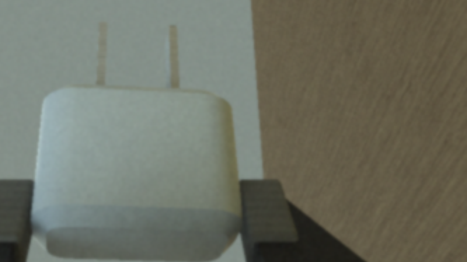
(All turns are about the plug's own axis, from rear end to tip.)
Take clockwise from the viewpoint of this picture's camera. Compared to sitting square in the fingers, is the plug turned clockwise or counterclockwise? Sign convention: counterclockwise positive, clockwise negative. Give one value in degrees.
-5
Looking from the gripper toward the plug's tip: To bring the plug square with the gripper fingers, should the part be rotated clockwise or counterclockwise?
Counterclockwise
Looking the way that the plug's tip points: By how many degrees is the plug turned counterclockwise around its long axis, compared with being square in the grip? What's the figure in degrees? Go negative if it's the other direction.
-5
